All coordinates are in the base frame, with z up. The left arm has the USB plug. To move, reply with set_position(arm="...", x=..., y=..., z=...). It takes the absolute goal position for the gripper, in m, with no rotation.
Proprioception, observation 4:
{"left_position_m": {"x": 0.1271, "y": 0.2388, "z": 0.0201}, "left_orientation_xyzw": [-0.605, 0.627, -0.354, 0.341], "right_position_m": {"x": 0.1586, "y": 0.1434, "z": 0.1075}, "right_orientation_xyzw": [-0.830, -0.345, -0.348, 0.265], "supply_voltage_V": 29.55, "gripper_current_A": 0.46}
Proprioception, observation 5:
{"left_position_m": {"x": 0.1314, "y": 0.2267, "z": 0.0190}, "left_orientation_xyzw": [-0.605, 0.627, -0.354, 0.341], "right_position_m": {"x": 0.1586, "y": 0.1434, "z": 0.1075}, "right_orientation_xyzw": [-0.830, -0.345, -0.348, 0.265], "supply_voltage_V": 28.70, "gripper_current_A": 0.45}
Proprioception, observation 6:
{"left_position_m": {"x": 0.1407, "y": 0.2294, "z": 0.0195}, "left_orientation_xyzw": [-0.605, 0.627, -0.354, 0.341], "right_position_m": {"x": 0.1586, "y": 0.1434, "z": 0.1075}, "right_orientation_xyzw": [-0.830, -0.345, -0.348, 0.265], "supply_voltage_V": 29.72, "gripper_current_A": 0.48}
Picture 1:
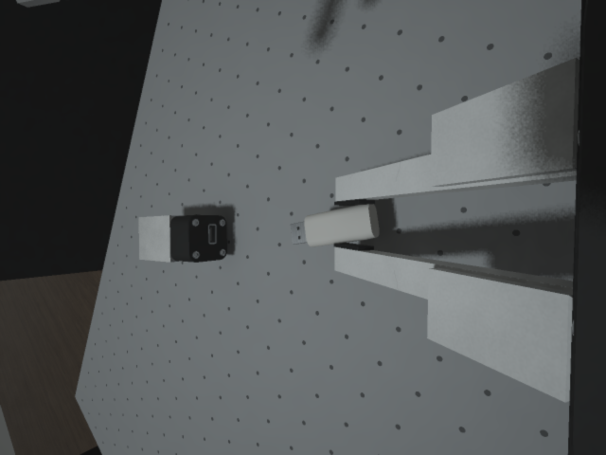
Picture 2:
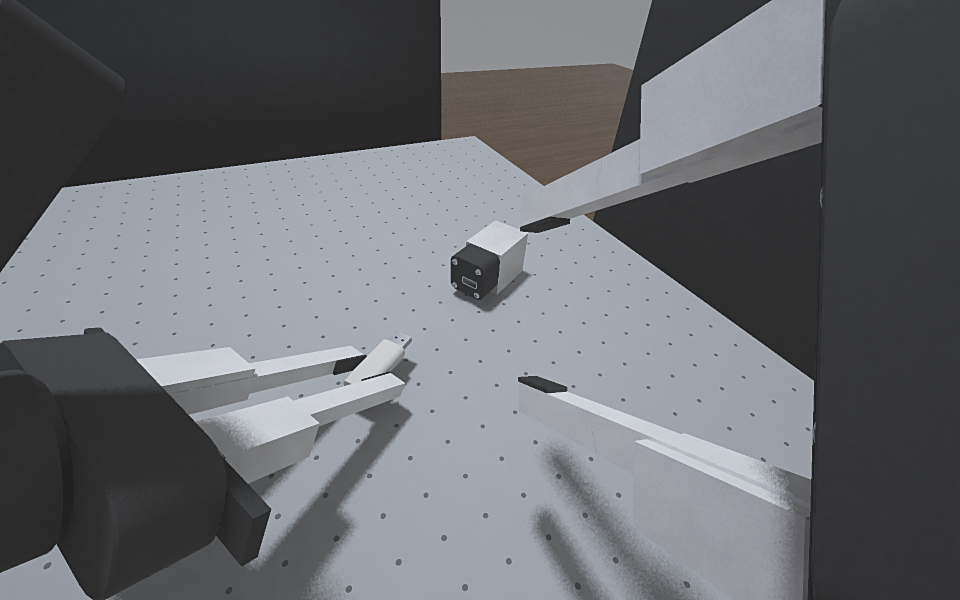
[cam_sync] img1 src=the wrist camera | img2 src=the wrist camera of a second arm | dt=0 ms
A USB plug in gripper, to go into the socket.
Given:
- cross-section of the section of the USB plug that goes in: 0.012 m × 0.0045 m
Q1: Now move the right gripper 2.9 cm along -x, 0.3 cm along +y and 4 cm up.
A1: set_position(arm="right", x=0.1296, y=0.1464, z=0.1475)
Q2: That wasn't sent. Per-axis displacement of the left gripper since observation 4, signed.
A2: {"x": 0.0136, "y": -0.0094, "z": -0.0006}
